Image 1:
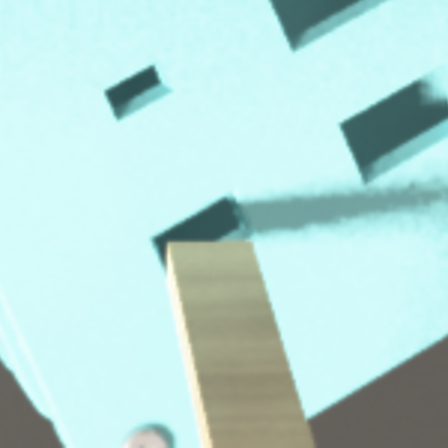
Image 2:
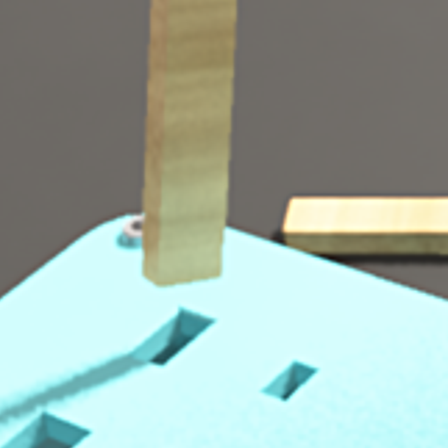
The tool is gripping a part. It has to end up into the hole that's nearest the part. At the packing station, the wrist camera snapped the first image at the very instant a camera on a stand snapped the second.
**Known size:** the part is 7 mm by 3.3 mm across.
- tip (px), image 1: (209, 258)
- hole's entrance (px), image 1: (204, 238)
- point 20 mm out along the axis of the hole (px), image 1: (298, 320)
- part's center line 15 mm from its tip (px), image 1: (233, 351)
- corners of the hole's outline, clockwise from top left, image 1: (153, 239), (234, 193), (254, 237), (174, 283)
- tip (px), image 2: (181, 279)
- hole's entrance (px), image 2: (170, 336)
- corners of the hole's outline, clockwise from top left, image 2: (126, 351), (178, 308), (213, 320), (161, 365)
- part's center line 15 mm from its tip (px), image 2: (188, 128)
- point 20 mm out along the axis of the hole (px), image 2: (144, 159)
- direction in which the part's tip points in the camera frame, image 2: [-0.06, 0.95, 0.30]
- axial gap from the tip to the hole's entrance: 6.0 mm
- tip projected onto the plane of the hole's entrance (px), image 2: (188, 330)
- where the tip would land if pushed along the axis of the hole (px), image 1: (184, 236)
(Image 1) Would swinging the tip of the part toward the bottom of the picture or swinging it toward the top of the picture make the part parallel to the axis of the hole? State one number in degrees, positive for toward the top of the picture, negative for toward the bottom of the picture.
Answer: -8.0
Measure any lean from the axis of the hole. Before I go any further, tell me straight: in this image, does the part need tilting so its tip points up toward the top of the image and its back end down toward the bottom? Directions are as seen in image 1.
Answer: No
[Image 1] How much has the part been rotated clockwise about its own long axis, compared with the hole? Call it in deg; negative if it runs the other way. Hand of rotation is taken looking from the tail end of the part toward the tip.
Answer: 22.5
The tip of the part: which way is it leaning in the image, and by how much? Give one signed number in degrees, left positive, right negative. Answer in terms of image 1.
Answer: -13.9°
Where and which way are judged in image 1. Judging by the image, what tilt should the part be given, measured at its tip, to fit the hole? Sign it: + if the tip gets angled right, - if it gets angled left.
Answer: -13.9°
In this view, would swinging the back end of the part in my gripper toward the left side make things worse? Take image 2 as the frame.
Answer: No
